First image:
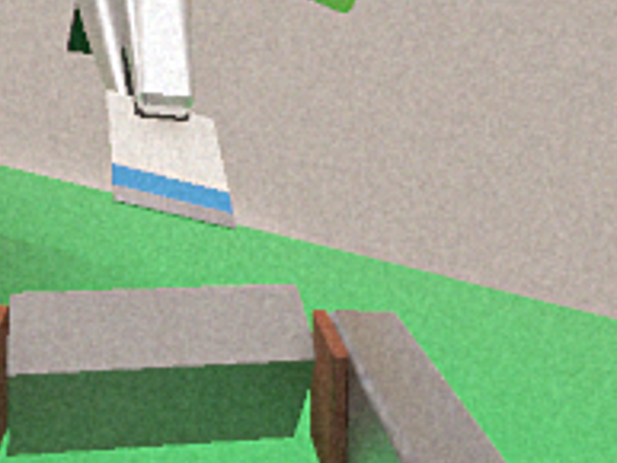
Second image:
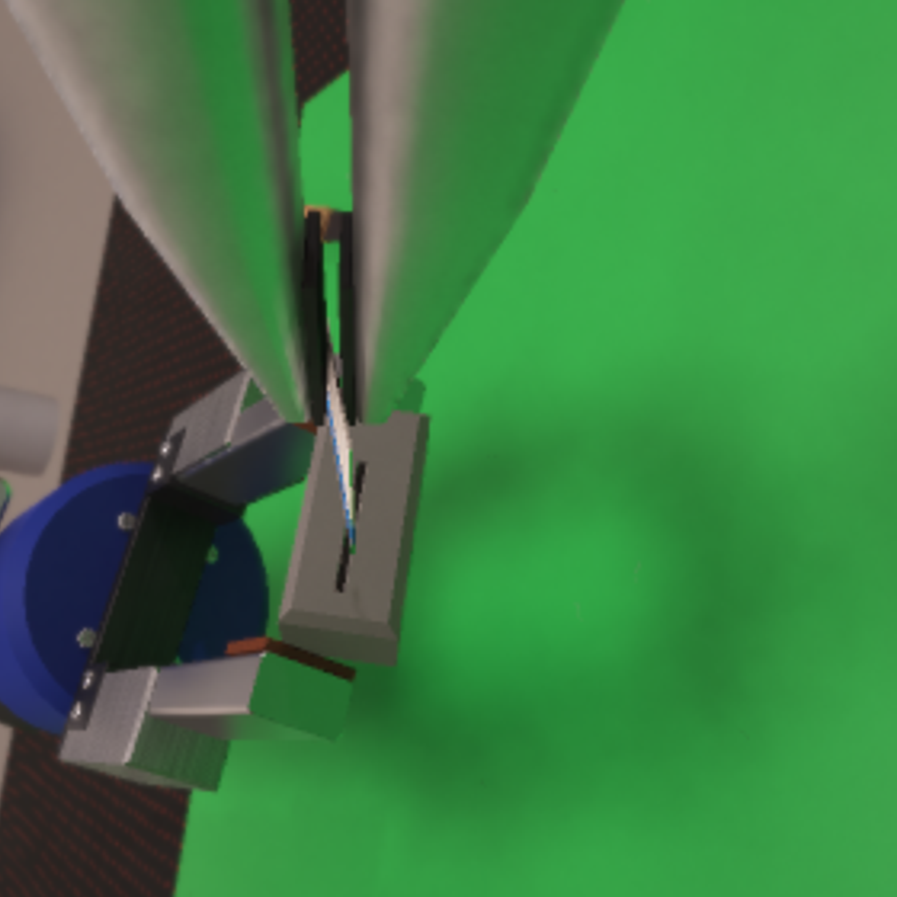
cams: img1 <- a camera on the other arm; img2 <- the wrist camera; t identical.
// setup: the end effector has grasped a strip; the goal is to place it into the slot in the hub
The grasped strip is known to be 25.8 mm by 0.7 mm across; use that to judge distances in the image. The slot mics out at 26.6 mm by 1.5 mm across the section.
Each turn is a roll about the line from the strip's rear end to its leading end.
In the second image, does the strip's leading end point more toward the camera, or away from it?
Away

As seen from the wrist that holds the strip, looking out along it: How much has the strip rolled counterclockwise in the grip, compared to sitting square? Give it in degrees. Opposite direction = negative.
+11
